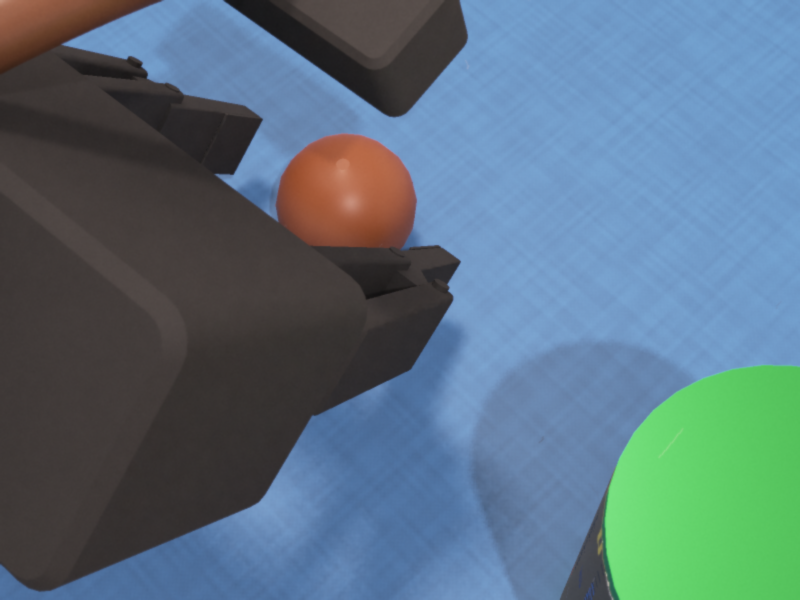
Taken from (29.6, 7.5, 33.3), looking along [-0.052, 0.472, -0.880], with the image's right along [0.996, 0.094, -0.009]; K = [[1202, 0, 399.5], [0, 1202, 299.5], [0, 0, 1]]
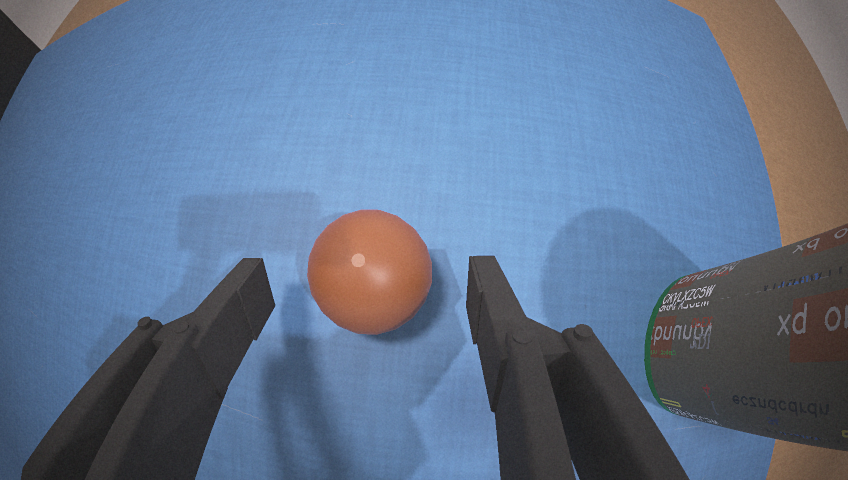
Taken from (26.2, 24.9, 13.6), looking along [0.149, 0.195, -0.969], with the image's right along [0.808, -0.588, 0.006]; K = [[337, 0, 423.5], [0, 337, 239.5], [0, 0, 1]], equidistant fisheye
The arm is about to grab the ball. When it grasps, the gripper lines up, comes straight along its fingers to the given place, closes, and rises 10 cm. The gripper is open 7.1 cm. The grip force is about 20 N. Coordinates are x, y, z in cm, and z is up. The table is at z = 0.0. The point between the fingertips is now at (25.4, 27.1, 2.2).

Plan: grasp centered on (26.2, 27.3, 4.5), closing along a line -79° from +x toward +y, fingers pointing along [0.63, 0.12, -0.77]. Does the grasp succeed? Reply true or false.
false
